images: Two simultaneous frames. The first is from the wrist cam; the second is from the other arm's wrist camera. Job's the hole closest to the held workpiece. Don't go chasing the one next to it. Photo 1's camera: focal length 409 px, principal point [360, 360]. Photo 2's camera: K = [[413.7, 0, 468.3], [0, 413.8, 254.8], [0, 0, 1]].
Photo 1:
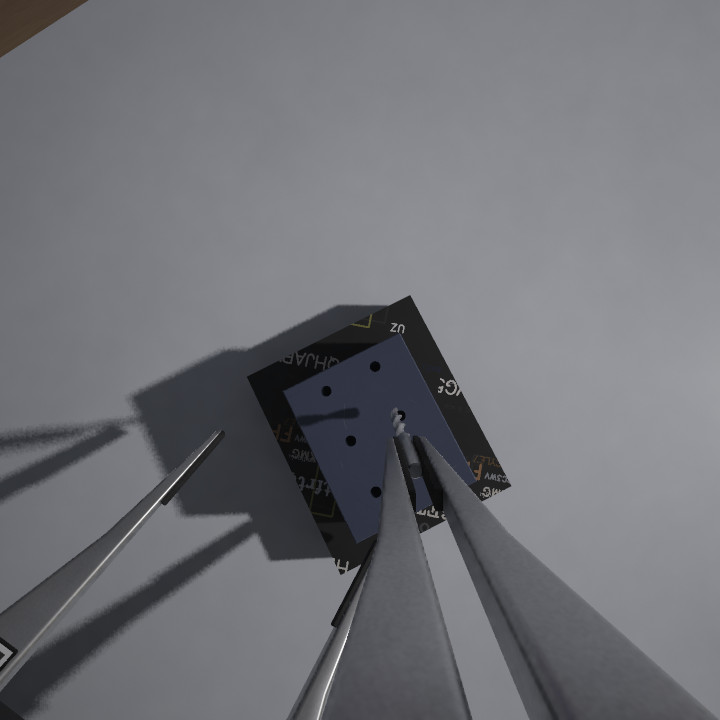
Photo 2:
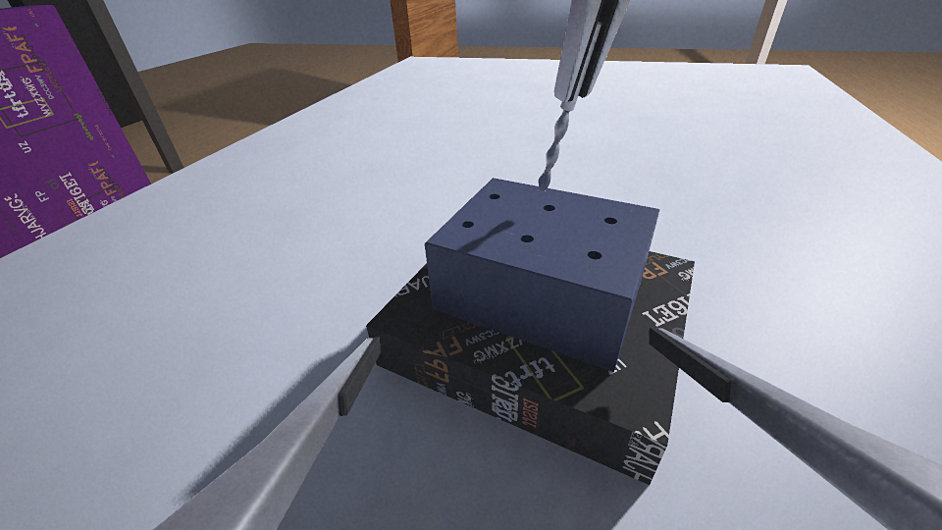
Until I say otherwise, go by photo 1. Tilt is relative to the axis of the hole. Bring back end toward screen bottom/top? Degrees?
Toward screen top, 14°
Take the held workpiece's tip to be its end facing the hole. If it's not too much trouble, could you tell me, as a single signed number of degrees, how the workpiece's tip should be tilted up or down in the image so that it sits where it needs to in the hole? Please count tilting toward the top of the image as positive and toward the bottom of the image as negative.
-14°
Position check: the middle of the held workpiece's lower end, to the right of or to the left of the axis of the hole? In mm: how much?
left, 3 mm
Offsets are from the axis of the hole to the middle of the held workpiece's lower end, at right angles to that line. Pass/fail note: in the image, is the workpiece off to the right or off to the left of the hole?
Off to the left
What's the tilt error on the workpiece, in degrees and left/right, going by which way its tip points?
2° left
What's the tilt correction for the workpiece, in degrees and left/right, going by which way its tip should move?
2° right
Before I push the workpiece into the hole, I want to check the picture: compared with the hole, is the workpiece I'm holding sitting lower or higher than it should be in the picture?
higher
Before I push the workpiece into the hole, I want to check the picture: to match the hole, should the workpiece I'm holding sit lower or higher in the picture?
lower
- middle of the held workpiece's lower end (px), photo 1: [394, 412]
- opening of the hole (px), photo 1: [400, 415]
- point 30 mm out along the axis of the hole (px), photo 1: [406, 418]
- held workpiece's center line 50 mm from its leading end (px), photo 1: [410, 457]
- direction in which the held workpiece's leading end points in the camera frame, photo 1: [-0.01, -0.14, 0.99]
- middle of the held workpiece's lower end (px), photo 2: [541, 188]
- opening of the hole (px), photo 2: [549, 208]
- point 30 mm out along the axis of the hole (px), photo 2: [555, 135]
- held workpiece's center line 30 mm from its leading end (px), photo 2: [564, 117]
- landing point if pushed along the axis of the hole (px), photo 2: [540, 208]
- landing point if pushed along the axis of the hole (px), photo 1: [393, 411]
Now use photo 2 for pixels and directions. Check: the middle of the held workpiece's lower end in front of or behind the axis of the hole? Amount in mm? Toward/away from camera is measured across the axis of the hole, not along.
in front, 1 mm
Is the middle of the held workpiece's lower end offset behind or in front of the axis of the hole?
in front
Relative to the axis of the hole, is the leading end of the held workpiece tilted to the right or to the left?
left
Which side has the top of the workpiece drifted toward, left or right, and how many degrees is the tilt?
Right, 11°
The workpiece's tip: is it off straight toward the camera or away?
Away, by 9°.
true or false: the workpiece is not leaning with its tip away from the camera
false
